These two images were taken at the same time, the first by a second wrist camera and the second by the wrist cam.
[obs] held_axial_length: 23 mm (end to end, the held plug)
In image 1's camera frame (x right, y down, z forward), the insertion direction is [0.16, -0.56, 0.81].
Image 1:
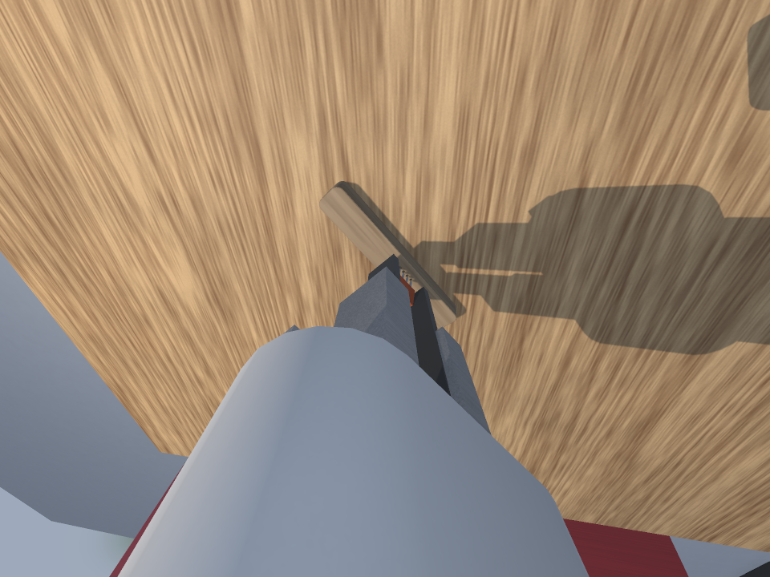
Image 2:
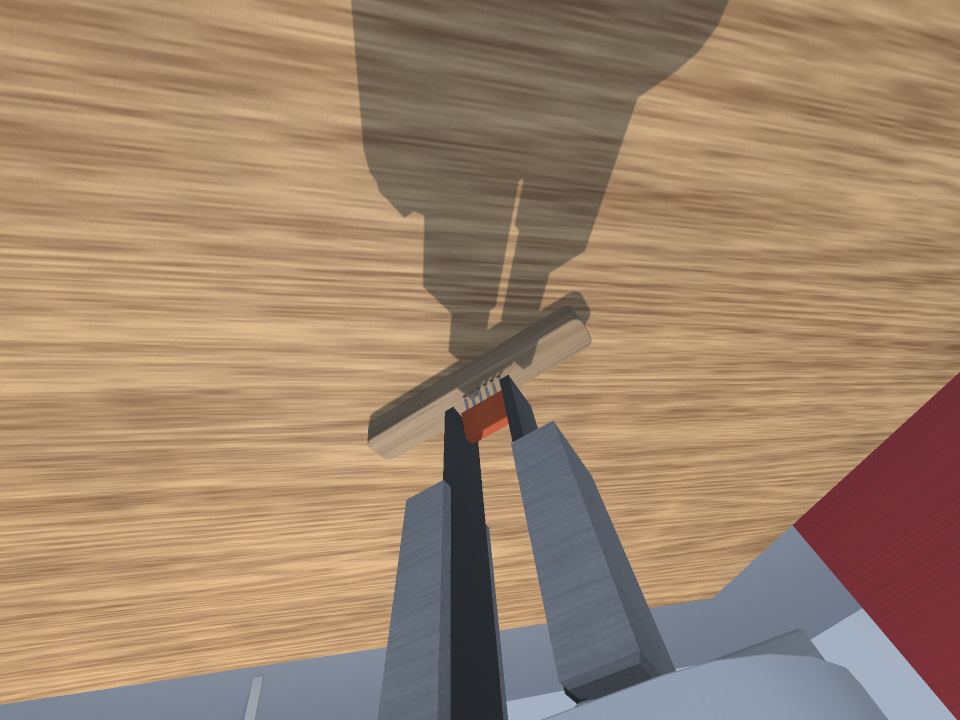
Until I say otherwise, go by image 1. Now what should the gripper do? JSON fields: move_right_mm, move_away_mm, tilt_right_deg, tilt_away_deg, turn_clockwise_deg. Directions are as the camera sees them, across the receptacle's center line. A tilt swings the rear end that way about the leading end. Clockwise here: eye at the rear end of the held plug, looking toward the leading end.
{"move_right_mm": -0.1, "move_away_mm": 0.0, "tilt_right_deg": 0, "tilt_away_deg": 0, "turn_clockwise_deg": 0}
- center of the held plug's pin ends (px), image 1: [401, 271]
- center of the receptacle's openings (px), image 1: [401, 269]
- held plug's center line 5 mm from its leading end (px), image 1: [400, 276]
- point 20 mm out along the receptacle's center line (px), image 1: [397, 288]
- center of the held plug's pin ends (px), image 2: [482, 389]
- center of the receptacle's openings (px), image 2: [481, 386]
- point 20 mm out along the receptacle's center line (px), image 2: [490, 419]
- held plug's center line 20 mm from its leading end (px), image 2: [491, 423]
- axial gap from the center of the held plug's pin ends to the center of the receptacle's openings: 2.2 mm
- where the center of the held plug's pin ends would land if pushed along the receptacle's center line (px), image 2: [481, 386]
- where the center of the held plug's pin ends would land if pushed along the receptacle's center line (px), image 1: [402, 270]
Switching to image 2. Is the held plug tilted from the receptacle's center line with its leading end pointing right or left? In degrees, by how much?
0°
